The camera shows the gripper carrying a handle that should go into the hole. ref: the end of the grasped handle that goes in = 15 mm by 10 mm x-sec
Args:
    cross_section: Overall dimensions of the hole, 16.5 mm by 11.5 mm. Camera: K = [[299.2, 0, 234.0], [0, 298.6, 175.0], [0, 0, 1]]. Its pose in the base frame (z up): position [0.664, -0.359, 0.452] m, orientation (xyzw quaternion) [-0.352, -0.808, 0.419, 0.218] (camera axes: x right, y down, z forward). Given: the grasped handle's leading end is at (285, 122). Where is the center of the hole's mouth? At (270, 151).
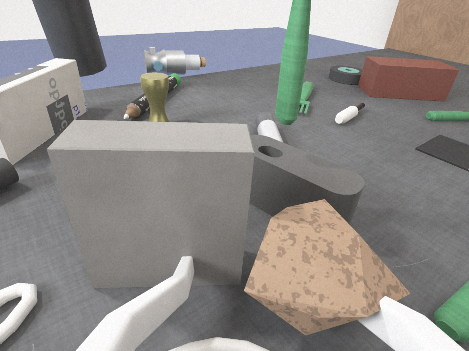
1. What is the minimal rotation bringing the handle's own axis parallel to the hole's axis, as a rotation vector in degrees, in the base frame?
[-2, 1, 0]
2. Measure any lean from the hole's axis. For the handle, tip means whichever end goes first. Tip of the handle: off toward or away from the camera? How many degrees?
Toward, 2°
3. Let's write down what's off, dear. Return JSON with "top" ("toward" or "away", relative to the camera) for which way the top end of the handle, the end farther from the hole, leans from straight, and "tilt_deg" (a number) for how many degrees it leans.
{"top": "away", "tilt_deg": 2}
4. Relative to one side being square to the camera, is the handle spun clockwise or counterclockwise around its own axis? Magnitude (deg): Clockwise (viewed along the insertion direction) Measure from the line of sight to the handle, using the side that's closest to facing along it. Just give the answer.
35 deg counterclockwise
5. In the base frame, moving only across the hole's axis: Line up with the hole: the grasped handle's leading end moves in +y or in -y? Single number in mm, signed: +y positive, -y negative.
-6.9
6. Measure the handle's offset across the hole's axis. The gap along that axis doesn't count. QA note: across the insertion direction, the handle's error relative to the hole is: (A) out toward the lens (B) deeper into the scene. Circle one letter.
A
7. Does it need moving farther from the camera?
Yes.
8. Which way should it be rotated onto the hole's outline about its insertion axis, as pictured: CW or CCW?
CCW
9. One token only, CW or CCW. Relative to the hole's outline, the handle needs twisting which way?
CCW
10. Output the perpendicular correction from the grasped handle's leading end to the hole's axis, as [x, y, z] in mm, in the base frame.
[0.3, -6.9, 0.0]
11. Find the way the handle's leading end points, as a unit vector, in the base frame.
[0.02, 0.04, -1.00]
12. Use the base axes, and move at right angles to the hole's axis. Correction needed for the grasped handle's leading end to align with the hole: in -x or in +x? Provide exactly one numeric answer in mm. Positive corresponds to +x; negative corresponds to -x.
0.3
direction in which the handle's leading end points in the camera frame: [-0.04, 0.85, 0.52]
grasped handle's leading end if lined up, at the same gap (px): (275, 118)
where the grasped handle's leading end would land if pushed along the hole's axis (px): (279, 155)
